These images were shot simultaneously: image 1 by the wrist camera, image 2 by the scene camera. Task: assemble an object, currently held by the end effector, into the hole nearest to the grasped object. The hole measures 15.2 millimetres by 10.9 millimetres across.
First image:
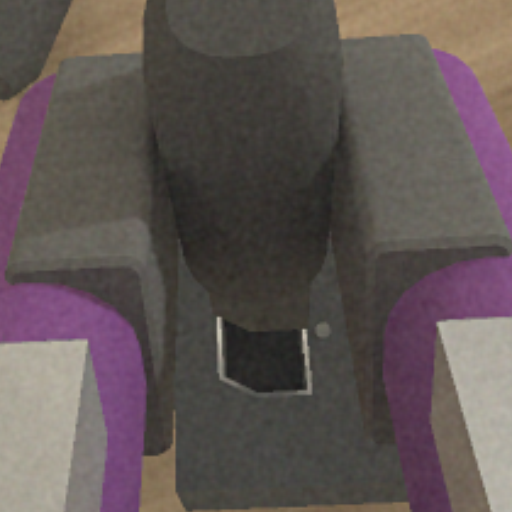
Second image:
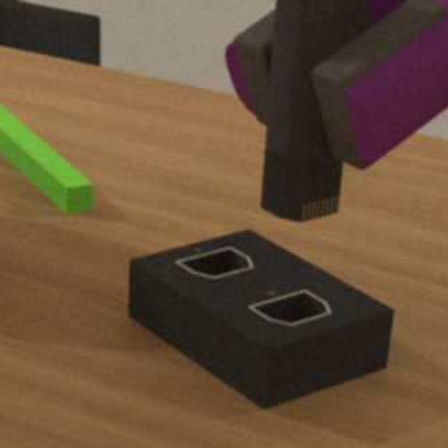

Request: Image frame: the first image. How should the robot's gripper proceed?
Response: It's lined up and straight, so guide it straight in.
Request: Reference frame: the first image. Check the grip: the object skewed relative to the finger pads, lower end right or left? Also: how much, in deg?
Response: 0°
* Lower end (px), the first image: (256, 268)
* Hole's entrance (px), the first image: (261, 334)
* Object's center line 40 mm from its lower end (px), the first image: (243, 78)
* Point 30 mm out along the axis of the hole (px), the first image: (255, 244)
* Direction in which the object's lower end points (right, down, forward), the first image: [0.08, 0.60, 0.80]
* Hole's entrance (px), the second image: (294, 308)
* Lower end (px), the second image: (303, 209)
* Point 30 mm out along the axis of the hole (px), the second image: (306, 178)
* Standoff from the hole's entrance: 23.1 mm
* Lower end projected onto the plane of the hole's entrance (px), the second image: (293, 309)
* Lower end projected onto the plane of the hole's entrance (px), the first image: (260, 333)
